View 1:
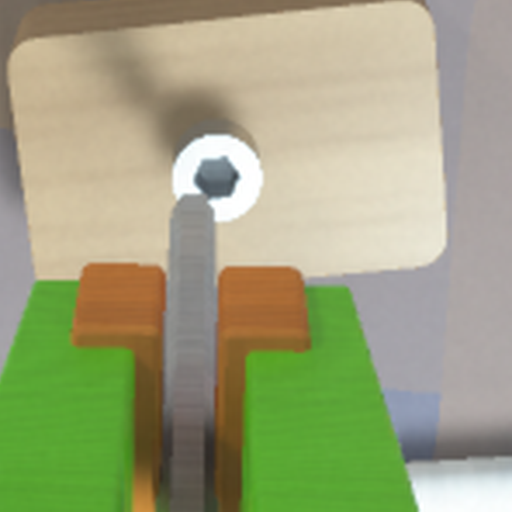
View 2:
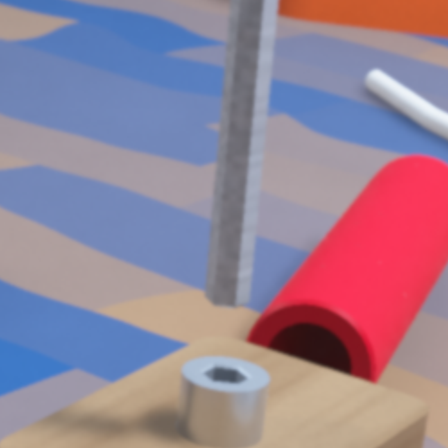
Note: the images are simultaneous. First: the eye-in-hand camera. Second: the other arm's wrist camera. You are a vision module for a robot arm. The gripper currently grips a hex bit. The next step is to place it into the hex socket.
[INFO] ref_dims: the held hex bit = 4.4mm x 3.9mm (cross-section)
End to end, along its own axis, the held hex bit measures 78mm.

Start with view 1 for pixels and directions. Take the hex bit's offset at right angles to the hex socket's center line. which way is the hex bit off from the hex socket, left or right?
left
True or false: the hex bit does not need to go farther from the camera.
True
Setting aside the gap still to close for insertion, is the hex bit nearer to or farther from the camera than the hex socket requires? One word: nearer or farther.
farther
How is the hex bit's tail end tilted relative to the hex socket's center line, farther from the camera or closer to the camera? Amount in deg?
1 deg closer
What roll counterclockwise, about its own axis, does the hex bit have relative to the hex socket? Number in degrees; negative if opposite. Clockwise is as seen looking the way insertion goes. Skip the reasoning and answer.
-7
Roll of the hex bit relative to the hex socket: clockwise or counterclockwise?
clockwise
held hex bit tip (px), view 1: (193, 211)
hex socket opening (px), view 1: (216, 178)
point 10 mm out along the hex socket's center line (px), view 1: (217, 209)
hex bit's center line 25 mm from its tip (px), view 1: (191, 292)
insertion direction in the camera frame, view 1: [0.03, -0.39, 0.92]
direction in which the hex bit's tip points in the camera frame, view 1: [0.03, -0.37, 0.93]
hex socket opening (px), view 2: (225, 373)
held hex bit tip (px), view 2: (226, 301)
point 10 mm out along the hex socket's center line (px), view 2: (236, 281)
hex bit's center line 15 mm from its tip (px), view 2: (240, 155)
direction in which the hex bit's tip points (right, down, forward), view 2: [-0.06, 0.94, 0.34]
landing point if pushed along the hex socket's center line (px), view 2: (217, 381)
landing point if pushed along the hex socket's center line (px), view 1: (193, 185)
